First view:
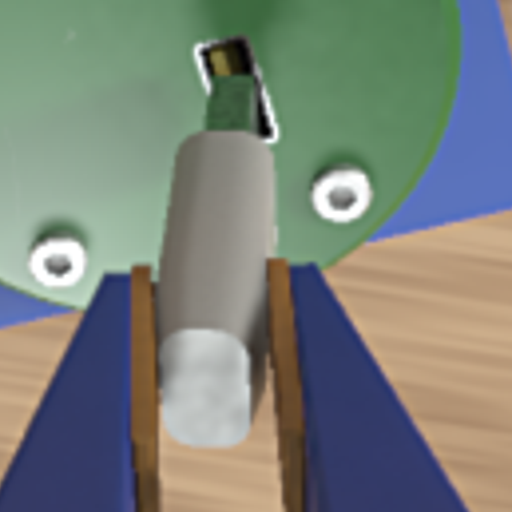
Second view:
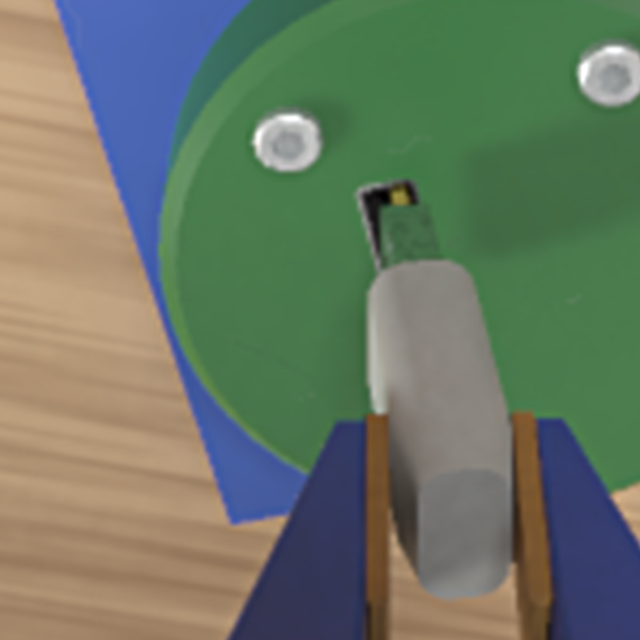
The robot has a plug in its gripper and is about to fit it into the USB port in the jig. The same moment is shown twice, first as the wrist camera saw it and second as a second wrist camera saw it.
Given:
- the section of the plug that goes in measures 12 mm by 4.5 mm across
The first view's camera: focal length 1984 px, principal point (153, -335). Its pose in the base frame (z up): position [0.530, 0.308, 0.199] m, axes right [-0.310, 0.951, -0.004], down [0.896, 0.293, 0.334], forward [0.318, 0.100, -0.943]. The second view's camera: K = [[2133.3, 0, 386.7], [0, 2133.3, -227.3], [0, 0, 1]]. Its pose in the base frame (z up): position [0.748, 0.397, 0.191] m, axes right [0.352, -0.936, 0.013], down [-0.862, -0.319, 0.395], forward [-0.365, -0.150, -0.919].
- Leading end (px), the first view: (234, 123)
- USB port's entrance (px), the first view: (236, 93)
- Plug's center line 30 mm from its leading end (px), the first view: (212, 321)
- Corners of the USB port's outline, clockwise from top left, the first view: (197, 47), (245, 35), (276, 137), (228, 149)
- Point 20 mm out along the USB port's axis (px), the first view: (244, 206)
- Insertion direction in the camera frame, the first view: [0.00, -0.33, 0.94]
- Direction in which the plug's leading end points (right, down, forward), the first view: [0.10, -0.37, 0.92]
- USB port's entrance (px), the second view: (400, 238)
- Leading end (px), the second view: (405, 257)
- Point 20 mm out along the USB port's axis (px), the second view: (404, 372)
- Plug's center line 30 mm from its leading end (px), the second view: (449, 463)
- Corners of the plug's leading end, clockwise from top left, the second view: (381, 204), (428, 201), (428, 308), (382, 312)
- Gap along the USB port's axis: 4.3 mm
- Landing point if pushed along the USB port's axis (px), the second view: (404, 230)
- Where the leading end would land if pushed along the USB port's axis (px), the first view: (233, 101)

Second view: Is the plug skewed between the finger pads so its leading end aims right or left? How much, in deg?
Left, 6°

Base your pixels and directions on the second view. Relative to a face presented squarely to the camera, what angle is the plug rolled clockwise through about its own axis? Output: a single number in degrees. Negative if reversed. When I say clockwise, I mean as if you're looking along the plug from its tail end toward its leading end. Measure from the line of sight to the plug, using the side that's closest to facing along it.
10

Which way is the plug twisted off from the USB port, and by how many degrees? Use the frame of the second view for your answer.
Clockwise, 13°

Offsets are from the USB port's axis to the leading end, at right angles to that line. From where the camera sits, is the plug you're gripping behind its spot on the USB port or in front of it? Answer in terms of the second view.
In front

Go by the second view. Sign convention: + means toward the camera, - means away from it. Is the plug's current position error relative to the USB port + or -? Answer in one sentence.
The error is +.

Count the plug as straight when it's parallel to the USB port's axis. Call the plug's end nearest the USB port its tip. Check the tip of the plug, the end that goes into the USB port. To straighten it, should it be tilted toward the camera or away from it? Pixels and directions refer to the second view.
Toward the camera

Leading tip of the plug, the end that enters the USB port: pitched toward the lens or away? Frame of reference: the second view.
Away
